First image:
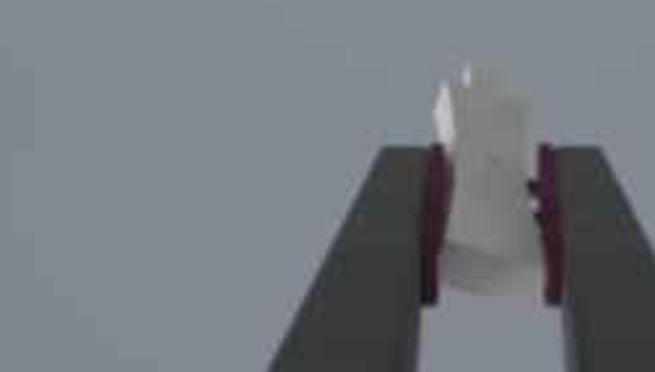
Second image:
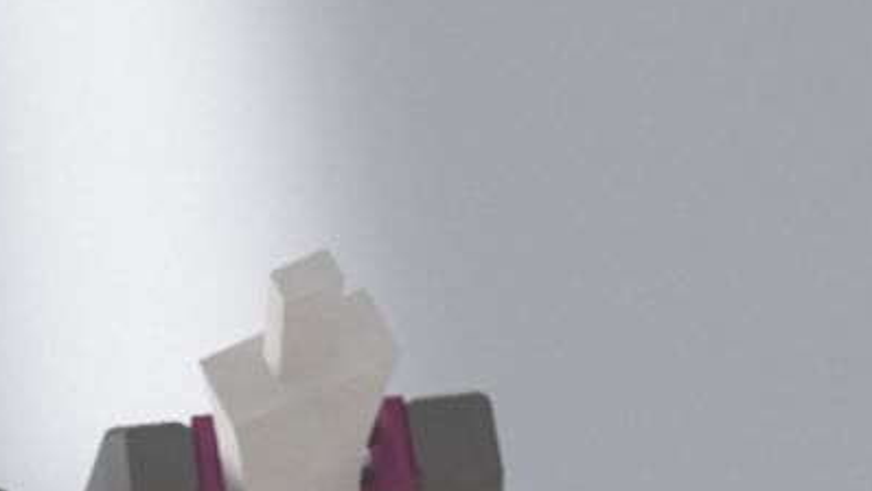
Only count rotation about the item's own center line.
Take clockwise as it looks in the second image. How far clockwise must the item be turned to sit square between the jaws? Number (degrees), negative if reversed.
+19
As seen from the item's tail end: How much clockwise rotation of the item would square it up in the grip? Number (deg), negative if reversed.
-19
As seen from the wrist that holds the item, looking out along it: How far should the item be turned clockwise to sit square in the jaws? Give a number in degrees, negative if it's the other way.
-19
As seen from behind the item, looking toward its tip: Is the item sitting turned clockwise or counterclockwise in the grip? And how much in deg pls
19 degrees clockwise
